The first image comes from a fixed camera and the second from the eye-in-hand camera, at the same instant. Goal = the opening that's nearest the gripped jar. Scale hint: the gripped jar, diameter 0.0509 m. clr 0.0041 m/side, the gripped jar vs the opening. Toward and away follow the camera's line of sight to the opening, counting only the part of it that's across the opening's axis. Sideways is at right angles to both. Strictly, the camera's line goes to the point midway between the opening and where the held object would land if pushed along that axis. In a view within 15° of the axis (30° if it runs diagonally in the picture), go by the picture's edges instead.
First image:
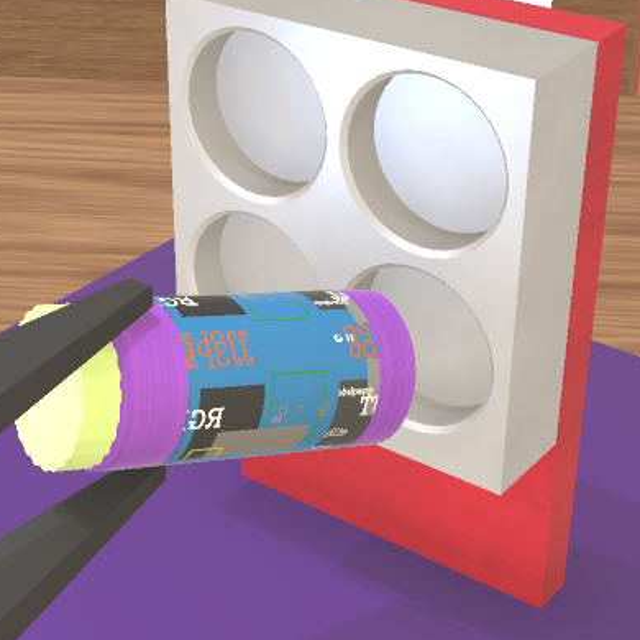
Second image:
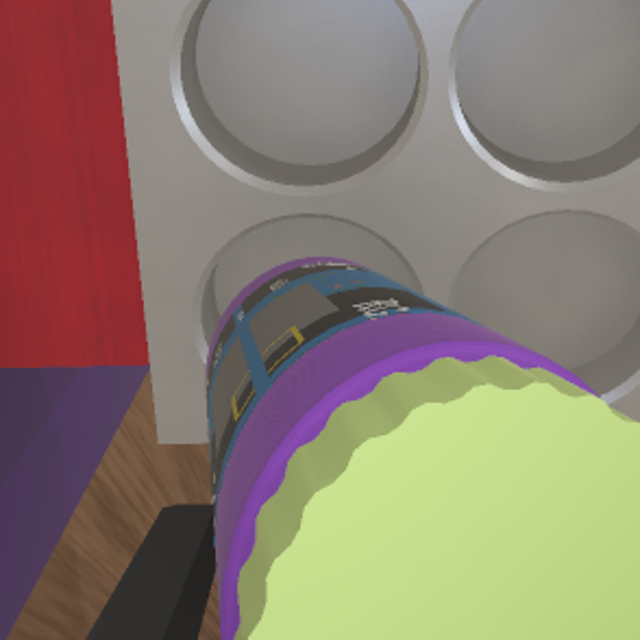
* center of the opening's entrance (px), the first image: x=411, y=350
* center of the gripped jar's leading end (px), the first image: x=370, y=366
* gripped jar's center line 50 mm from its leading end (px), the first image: x=243, y=375
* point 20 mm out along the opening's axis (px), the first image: x=378, y=375
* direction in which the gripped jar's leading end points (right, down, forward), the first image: [0.85, -0.04, 0.53]
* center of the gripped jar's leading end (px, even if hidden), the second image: x=315, y=363
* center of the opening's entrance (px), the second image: x=310, y=322
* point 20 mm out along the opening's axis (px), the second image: x=302, y=366
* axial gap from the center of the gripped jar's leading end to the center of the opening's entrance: 21.9 mm
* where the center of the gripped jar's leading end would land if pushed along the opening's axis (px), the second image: x=323, y=314
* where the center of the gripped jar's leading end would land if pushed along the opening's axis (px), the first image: x=406, y=339
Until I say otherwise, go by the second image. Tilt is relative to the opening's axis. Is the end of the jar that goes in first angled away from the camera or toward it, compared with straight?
away
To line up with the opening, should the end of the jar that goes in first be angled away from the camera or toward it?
toward
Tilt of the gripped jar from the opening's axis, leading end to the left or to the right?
left
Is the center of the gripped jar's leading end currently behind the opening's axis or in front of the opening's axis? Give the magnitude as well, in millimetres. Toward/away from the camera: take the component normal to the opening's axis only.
in front, 2.9 mm
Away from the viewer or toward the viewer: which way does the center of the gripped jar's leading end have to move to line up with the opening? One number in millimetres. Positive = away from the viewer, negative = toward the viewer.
2.9
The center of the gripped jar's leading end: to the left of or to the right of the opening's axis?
right
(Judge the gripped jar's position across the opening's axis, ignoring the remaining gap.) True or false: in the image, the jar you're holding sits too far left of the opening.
False
